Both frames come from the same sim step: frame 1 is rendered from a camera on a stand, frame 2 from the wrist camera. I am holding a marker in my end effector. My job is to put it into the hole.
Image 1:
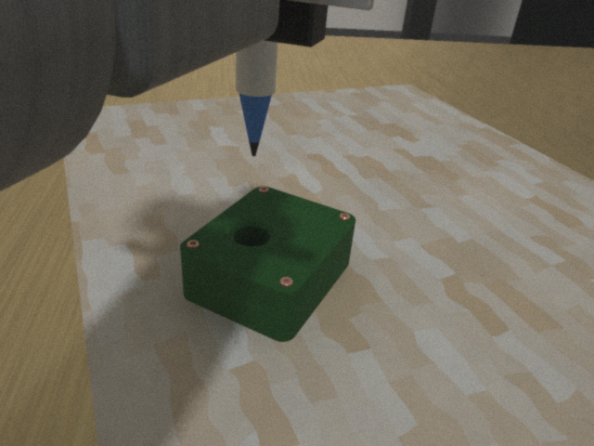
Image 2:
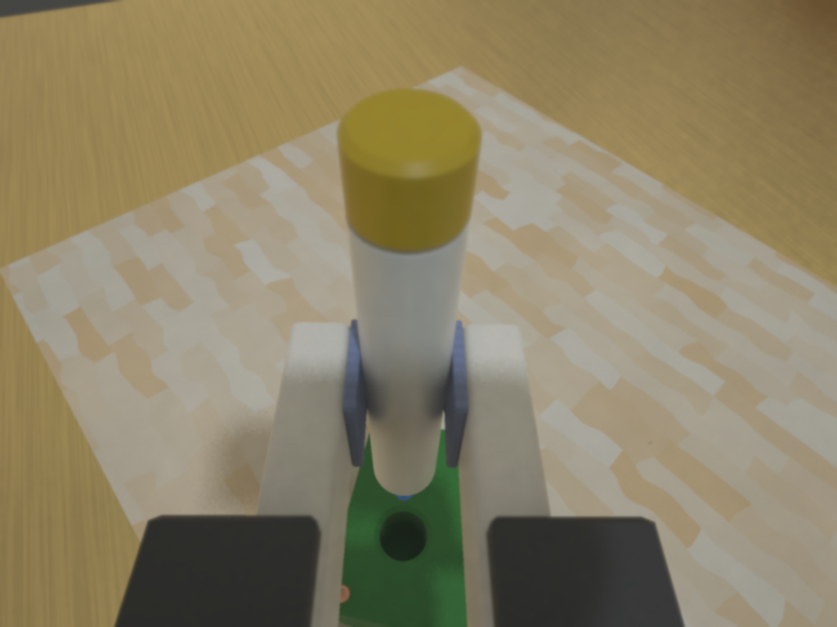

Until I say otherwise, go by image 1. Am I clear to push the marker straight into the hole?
Yes. It's lined up and straight, so slide it straight in.
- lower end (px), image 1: [253, 155]
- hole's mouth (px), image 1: [251, 233]
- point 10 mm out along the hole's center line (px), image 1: [252, 213]
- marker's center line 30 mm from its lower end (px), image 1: [255, 79]
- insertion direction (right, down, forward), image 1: [-0.07, 0.84, 0.54]
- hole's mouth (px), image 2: [403, 534]
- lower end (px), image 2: [404, 499]
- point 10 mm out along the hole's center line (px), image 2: [403, 525]
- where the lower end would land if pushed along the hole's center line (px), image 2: [403, 535]
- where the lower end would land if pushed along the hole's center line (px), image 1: [251, 233]
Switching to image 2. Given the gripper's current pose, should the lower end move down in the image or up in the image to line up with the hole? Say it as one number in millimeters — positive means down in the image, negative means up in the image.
-0.4
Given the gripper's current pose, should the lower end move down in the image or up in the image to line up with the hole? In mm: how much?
up, 0.4 mm
